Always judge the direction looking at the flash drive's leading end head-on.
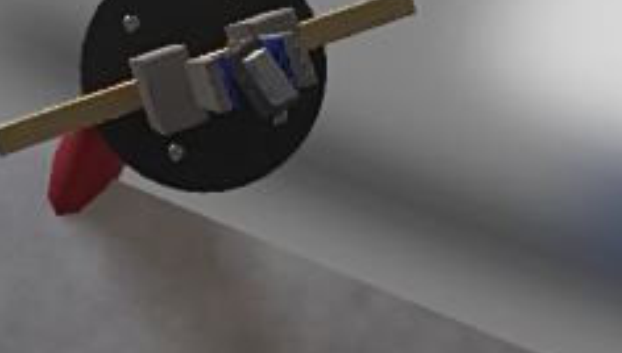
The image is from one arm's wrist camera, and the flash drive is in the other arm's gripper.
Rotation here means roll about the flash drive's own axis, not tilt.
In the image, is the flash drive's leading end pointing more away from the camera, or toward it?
Toward
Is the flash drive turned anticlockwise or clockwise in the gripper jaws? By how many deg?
Anticlockwise, 17 deg
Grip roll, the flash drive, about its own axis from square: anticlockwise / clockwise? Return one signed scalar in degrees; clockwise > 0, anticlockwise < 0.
-17
